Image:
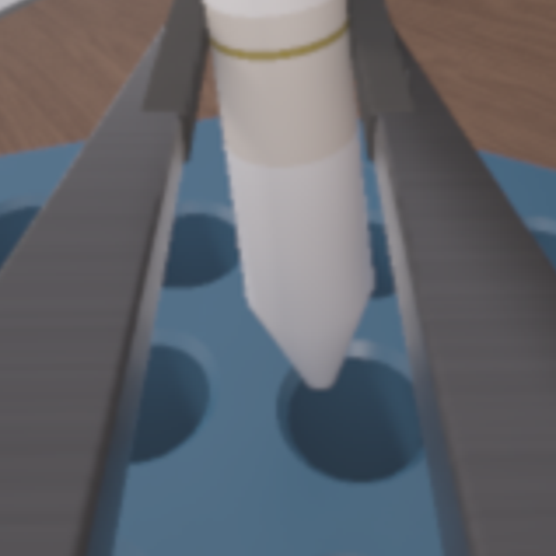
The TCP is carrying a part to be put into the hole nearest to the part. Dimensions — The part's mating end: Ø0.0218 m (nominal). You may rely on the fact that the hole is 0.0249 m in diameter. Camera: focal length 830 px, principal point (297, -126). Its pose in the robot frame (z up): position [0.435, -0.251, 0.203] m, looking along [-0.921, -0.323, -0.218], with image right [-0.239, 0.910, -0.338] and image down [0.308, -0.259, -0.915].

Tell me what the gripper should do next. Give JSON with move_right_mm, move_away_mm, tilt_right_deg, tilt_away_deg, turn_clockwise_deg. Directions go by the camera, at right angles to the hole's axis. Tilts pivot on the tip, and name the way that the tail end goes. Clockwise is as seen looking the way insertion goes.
{"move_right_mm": 6.4, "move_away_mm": -1.3, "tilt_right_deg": 5, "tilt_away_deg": -1, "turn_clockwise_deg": 0}

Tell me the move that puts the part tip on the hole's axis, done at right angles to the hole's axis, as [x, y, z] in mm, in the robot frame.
[0.0, 6.2, -2.1]

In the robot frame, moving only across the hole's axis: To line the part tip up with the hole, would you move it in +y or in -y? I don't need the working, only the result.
+y

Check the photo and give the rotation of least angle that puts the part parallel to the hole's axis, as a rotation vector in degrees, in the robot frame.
[-5, 0, 0]

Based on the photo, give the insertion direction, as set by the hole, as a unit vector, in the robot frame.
[0.05, -0.32, -0.95]
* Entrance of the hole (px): (357, 405)
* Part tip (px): (320, 375)
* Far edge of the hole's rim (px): (355, 348)
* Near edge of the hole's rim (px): (359, 472)
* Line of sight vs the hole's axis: 42 degrees
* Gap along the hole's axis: 5.1 mm
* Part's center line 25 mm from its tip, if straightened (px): (319, 257)
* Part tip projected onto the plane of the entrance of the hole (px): (321, 398)
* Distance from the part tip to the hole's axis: 6.6 mm
